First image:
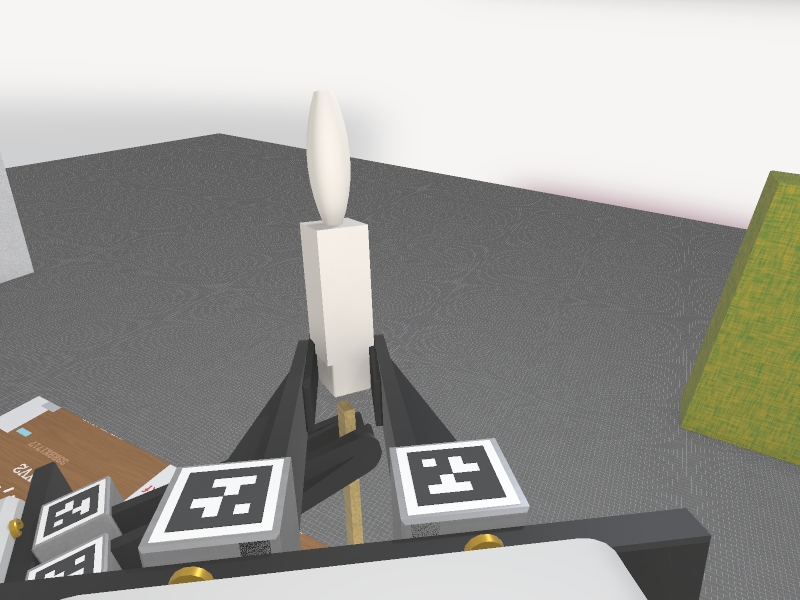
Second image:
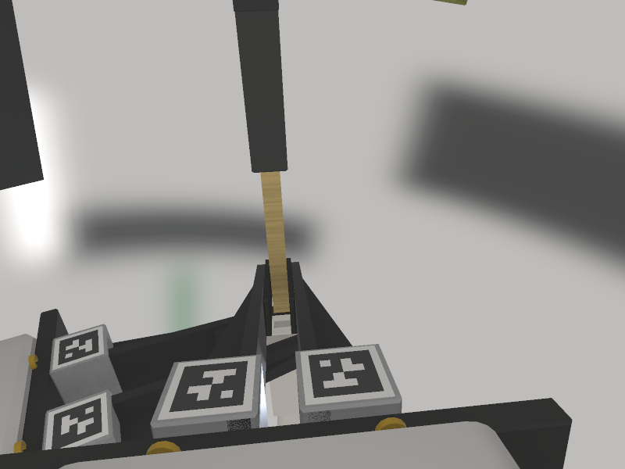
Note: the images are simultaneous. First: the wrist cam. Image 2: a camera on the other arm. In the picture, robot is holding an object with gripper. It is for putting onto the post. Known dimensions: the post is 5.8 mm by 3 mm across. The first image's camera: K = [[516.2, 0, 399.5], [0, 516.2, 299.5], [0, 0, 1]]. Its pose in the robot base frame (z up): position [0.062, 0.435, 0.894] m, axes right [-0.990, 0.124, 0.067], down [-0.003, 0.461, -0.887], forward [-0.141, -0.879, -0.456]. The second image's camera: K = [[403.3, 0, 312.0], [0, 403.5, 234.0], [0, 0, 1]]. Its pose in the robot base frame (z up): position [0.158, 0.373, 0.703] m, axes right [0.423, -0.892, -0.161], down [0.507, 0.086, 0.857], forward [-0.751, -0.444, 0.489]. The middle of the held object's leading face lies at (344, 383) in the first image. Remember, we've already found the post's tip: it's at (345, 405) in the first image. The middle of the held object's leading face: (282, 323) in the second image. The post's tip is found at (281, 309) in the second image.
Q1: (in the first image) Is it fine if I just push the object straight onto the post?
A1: Yes. It's lined up and straight, so slide it straight on.

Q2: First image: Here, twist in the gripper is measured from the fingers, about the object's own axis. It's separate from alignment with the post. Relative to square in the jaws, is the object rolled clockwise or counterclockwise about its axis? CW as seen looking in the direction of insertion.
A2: counterclockwise
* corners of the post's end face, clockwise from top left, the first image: (336, 402), (346, 399), (354, 408), (344, 411)
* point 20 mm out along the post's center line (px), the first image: (340, 339)
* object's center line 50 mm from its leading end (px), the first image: (331, 199)
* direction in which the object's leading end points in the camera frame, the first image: [0.03, 0.95, 0.31]
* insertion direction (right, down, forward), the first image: [0.03, 0.95, 0.31]
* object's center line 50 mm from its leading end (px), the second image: (289, 410)
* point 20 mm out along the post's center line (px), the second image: (285, 349)
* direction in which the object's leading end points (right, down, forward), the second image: [-0.03, -0.87, -0.50]
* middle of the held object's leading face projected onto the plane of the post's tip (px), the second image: (281, 309)
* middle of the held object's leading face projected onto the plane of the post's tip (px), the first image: (346, 405)
